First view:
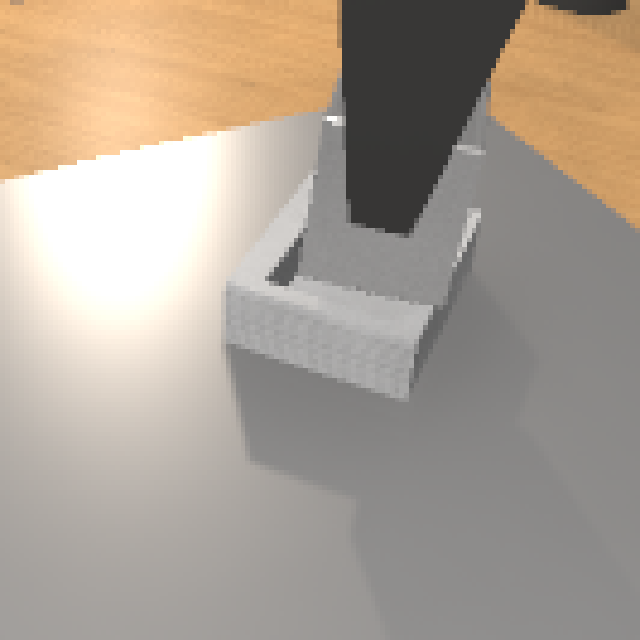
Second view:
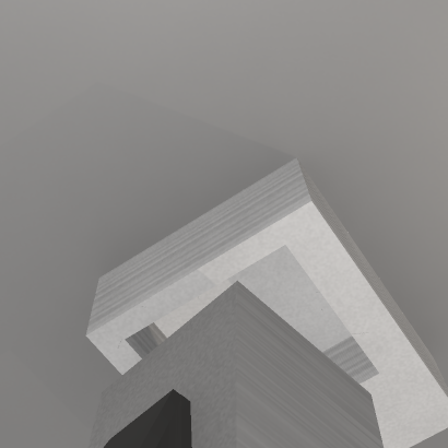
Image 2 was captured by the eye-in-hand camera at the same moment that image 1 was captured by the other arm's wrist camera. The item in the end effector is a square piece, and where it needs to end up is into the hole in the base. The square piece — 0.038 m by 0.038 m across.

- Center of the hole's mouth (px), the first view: (357, 262)
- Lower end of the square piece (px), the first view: (379, 251)
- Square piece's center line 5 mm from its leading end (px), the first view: (382, 236)
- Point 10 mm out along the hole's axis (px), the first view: (361, 232)
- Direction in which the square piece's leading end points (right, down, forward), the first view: [-0.15, 0.78, 0.61]
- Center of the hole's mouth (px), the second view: (255, 356)
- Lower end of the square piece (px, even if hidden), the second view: (236, 389)
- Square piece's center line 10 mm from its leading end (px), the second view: (236, 429)
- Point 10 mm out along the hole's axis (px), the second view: (259, 391)
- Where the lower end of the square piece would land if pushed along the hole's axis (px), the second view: (235, 371)
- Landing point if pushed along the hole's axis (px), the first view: (376, 267)
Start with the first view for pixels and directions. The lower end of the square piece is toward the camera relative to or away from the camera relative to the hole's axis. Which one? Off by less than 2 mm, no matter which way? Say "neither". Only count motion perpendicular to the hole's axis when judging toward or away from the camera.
neither
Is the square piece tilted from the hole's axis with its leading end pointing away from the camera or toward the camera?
Away
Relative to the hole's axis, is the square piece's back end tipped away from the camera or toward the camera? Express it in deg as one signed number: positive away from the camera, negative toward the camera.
-2
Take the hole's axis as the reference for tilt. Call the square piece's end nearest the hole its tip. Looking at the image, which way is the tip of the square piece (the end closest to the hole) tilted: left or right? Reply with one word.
left
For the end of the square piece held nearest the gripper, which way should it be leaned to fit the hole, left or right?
left
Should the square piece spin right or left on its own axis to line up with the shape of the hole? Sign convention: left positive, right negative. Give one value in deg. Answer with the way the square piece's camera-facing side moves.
12
